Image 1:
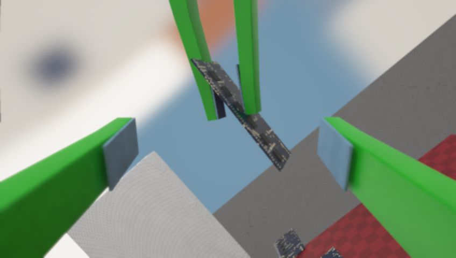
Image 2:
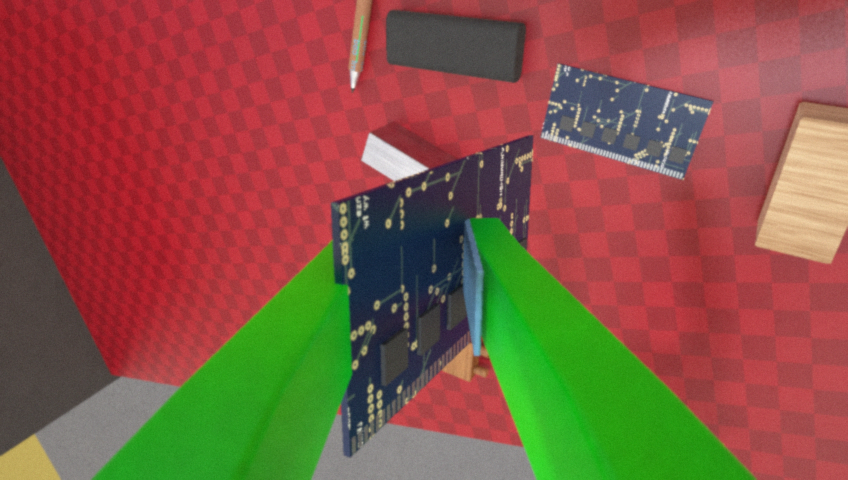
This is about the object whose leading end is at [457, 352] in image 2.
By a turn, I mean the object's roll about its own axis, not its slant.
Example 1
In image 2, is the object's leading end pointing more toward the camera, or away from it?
Away
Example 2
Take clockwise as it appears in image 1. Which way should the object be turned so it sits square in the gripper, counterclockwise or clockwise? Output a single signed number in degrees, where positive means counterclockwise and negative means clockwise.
-30
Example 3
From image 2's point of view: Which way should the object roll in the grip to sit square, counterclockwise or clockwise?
Counterclockwise
